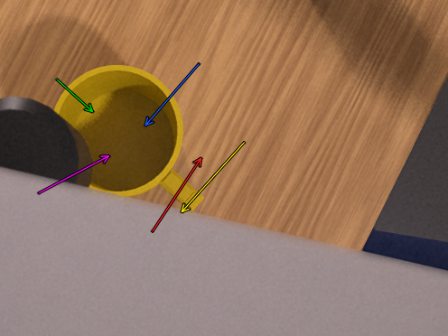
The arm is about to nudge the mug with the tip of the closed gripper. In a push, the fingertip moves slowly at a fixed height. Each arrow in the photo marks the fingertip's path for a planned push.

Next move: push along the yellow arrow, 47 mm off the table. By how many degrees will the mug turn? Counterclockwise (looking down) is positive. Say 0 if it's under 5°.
-18
